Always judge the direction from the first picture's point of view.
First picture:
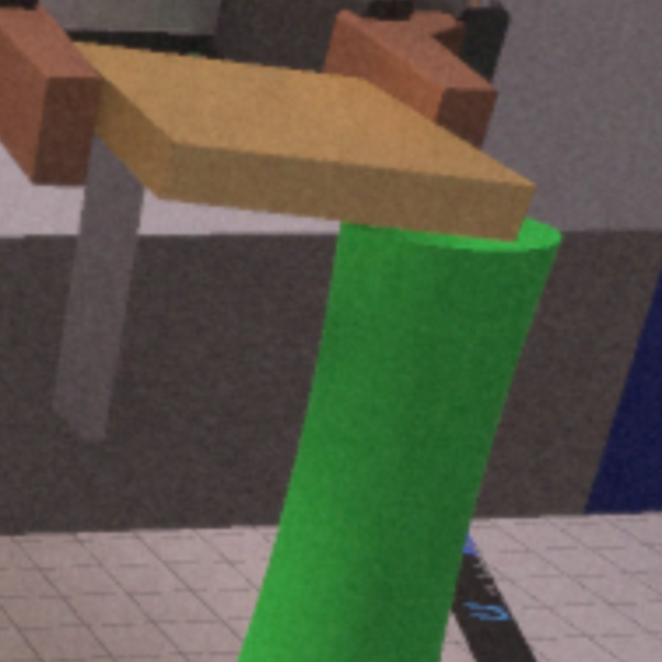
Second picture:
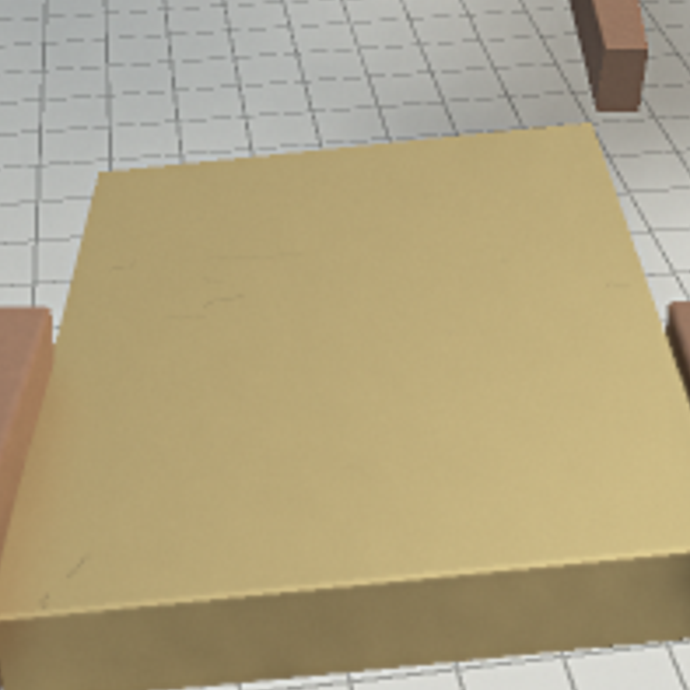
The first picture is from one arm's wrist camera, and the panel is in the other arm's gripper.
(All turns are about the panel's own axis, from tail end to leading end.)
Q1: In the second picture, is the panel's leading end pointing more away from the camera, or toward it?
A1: away

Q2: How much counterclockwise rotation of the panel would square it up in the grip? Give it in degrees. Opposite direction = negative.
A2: 5
